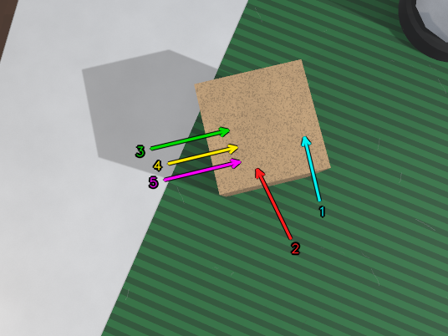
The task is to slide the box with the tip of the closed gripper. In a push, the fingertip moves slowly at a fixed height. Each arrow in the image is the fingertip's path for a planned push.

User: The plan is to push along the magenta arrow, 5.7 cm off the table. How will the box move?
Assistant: It slides, and turns counterclockwise by about 20° (seen from above).
